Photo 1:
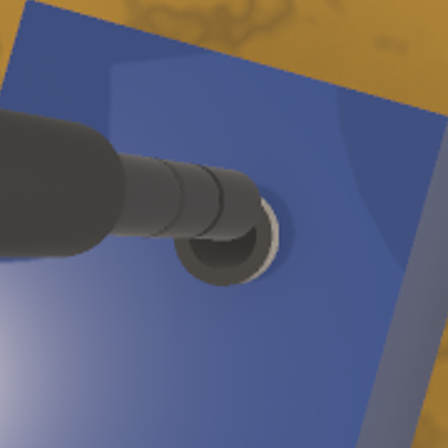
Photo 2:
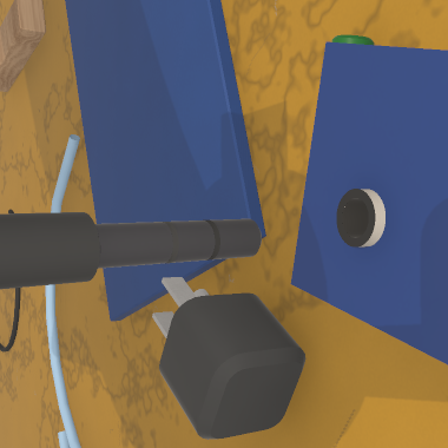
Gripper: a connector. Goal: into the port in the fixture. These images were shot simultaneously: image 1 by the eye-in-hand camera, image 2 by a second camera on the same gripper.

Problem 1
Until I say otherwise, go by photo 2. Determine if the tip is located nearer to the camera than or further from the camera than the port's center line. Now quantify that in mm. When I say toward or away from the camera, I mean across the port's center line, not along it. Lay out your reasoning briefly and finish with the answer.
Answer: Photo 2: tip at (253, 237), port at (355, 217)
Photo 1: tip at (231, 205), port at (222, 235)
Let g be the gap along the axis, d the offset away from photo 2's camera, and s the offset downward in photo 2
s ≈ 3.3 mm
In photo 2 it looks 16.9 mm out along the axis: 0.75 g + 0.66 d - 0.01 s = 16.9
In photo 1 it looks -0.9 mm out along the axis: 0.33 g - 0.94 d - 0.08 s = -0.9
Solving: g = 16.8 mm, d = 6.6 mm
Answer: further, 6.6 mm

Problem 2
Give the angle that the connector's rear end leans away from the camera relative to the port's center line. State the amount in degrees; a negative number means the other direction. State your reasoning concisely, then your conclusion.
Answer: Tip at (253, 237)
30 mm back along its center line: (84, 246)
If it were straight, that would be at (77, 239)
The difference has a component of 5.7 px nearer to the camera
At about 2.57 px/mm, that's 5.7 / 2.57 = 2.2 mm
Its rear end leans asin(2.2 / 30) = 4° that way, so its tip points further from the camera
Answer: -4

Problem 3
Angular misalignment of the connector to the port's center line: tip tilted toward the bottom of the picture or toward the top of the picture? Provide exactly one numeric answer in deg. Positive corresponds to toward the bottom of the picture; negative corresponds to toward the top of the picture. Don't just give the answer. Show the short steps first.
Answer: Tip at (253, 237)
30 mm back along its center line: (84, 246)
If it were straight, that would be at (77, 239)
The difference has a component of 6.9 px toward the bottom of the picture
At about 7.08 px/mm, that's 6.9 / 7.08 = 1.0 mm
Its rear end leans asin(1.0 / 30) = 2° that way, so its tip points toward the top of the picture
Answer: -2
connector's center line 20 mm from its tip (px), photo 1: (127, 195)
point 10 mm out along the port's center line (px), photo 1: (187, 237)
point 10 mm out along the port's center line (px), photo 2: (309, 217)
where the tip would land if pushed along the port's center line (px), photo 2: (331, 236)
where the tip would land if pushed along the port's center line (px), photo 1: (287, 205)
